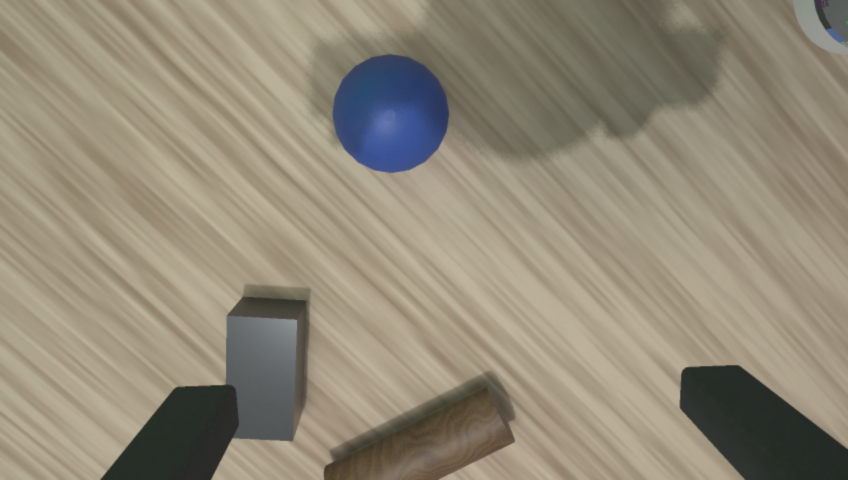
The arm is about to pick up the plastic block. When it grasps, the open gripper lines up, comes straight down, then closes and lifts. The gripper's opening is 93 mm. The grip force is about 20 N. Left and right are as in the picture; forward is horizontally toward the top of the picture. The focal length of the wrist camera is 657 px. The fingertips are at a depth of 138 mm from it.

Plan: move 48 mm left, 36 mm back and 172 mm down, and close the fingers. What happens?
It slips out as the fingers close.

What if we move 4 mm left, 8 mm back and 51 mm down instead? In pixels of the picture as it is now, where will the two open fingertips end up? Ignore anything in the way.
(268, 354) and (590, 342)
